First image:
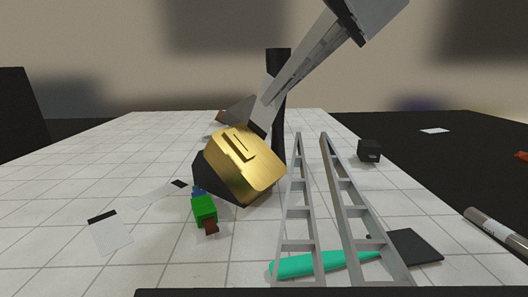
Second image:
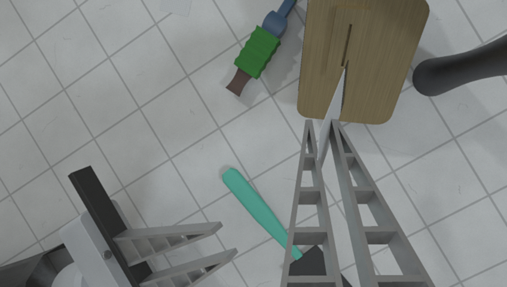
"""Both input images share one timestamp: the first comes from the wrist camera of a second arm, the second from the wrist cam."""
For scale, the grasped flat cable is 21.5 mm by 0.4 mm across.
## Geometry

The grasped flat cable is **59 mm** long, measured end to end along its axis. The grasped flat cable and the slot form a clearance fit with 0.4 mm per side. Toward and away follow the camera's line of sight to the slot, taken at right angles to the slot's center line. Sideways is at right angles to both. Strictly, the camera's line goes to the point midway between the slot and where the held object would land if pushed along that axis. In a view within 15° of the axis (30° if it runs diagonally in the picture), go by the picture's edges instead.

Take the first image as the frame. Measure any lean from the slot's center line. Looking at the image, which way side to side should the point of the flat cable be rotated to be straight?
Left

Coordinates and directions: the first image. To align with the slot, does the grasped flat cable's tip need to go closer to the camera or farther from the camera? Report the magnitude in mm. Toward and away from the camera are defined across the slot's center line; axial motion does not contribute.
Farther, 2.2 mm

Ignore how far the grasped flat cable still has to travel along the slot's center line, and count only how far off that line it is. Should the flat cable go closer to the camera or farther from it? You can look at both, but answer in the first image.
Farther

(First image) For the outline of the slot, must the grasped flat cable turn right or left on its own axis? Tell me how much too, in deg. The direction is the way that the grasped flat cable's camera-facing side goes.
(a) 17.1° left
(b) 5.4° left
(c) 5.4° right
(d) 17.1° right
b

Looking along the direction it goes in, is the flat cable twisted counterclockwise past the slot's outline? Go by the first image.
Yes.

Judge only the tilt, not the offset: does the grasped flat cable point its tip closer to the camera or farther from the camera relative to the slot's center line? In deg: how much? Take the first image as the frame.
Farther, 9.1°

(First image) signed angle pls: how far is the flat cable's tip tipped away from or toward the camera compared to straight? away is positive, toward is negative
+9.1°
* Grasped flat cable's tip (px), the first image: (255, 133)
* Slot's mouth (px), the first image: (240, 142)
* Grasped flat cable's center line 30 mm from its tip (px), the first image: (265, 109)
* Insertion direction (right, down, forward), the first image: [-0.49, 0.60, 0.63]
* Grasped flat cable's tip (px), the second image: (345, 82)
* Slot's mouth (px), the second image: (346, 46)
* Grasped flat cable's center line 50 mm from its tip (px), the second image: (323, 144)
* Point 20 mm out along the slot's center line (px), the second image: (348, 67)
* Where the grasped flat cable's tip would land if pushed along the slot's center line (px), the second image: (344, 59)
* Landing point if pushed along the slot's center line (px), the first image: (245, 147)
